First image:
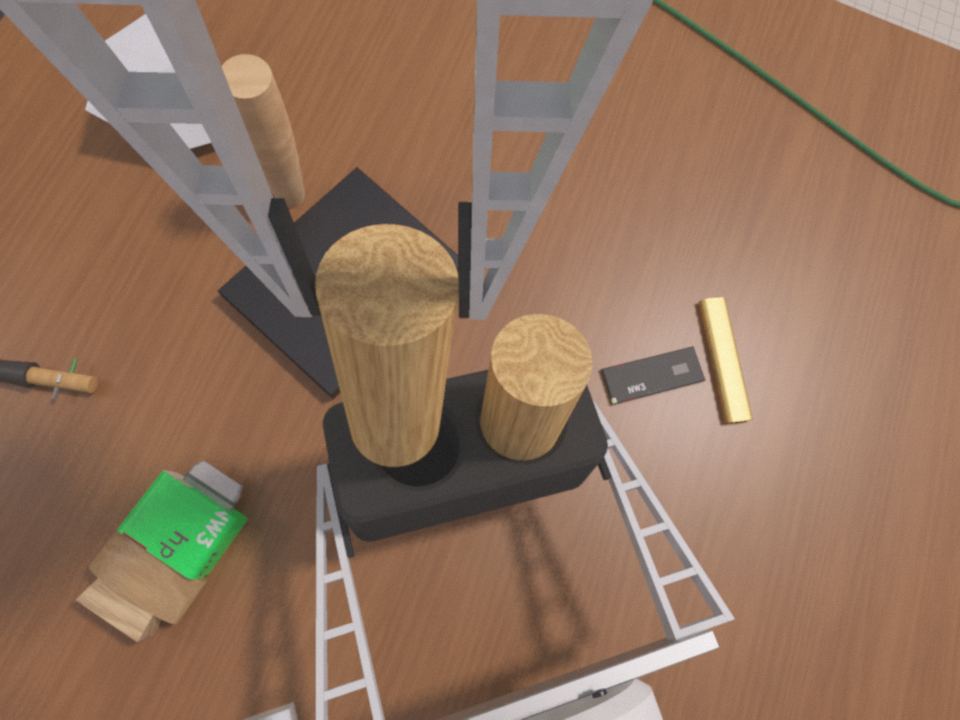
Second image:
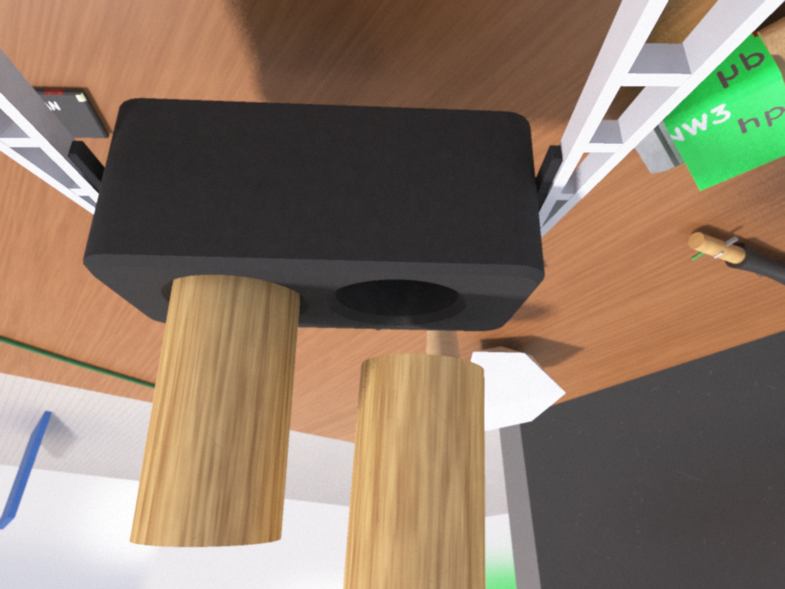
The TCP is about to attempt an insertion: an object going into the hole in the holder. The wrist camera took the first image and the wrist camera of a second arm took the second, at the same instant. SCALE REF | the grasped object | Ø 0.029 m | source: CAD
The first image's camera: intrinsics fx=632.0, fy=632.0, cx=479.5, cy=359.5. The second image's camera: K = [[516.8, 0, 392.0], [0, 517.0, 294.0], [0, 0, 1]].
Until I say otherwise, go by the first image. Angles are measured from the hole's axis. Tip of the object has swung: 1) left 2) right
1
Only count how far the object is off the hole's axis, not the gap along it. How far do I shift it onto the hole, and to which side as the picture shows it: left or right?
7 mm to the right
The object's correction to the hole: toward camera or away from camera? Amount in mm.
Toward camera, 3 mm.
